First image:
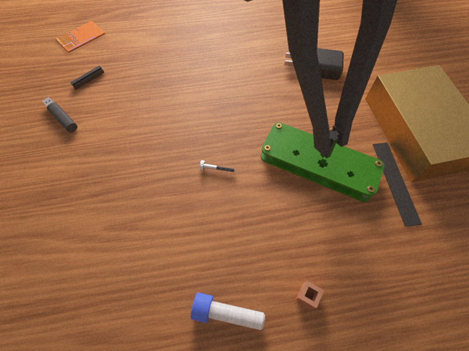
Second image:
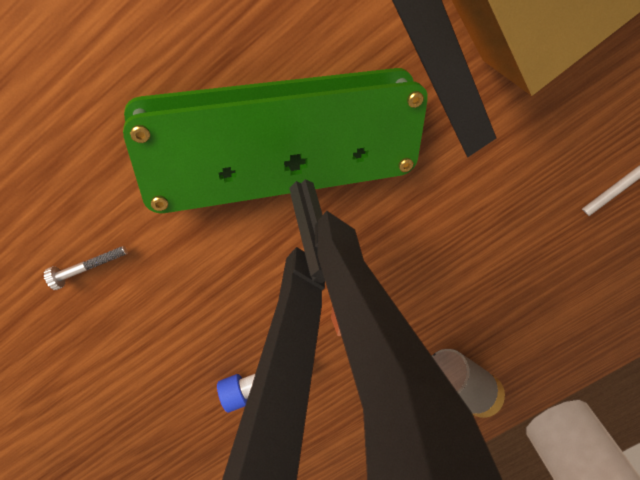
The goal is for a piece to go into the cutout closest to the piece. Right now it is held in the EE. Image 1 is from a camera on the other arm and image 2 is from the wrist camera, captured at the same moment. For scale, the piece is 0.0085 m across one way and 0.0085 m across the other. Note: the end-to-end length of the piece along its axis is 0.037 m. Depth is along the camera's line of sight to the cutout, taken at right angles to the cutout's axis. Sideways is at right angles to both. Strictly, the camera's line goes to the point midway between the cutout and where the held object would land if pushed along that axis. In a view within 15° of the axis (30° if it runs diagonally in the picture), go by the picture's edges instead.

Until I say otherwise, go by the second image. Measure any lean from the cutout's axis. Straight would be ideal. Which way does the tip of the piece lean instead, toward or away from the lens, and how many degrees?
Toward the lens, 10.4°
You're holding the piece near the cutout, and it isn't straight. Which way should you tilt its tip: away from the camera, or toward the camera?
away
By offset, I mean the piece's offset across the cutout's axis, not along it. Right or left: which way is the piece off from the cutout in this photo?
It's off to the left.
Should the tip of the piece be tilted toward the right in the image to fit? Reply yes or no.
no
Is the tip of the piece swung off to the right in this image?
Yes.
